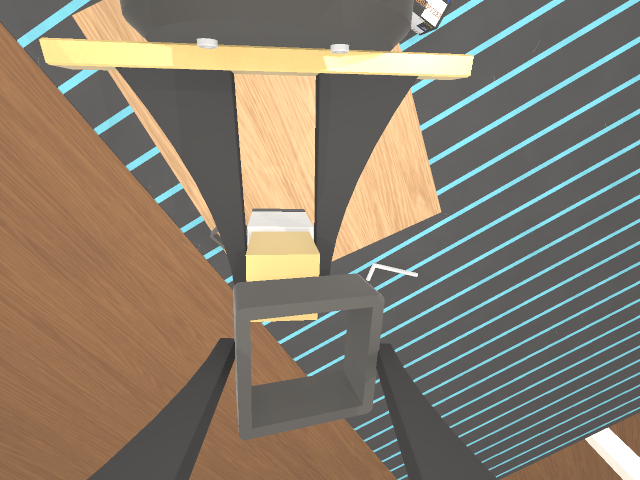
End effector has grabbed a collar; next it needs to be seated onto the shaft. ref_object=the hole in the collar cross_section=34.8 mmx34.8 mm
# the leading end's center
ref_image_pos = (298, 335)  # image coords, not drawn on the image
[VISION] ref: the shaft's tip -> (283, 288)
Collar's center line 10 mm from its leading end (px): (306, 353)
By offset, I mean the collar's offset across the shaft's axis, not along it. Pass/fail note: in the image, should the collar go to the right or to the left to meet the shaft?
To the left
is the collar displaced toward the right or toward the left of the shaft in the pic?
toward the right
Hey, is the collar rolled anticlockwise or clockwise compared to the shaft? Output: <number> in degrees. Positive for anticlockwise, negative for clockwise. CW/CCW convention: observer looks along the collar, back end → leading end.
0
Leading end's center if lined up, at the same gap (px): (283, 294)
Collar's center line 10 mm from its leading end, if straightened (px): (301, 353)
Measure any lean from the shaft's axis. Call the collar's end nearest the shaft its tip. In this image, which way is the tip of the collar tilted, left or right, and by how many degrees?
Left, 9 degrees
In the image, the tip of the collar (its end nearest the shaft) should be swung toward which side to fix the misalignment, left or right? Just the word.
right
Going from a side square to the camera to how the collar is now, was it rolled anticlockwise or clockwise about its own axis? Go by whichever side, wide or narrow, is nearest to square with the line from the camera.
Clockwise
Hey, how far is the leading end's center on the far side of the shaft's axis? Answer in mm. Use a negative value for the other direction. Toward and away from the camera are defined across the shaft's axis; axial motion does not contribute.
+15.7
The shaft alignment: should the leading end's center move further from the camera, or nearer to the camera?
Nearer
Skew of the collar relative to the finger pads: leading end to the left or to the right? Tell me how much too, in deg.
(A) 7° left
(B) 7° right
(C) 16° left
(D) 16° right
C
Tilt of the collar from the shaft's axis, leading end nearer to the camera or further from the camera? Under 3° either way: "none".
none
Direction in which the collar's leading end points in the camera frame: [-0.29, -0.27, 0.92]
